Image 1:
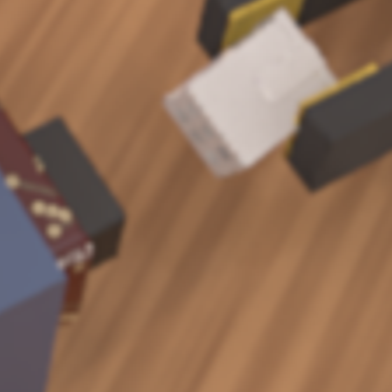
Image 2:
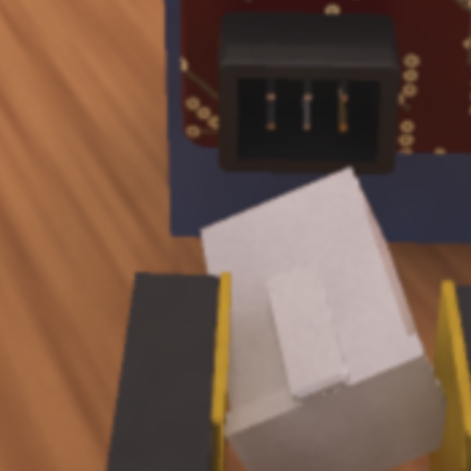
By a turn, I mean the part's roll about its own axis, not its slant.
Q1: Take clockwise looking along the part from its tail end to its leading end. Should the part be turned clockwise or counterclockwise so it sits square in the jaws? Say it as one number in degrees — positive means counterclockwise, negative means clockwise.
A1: -23

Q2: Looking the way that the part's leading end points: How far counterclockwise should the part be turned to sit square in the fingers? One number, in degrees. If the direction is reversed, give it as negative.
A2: -23
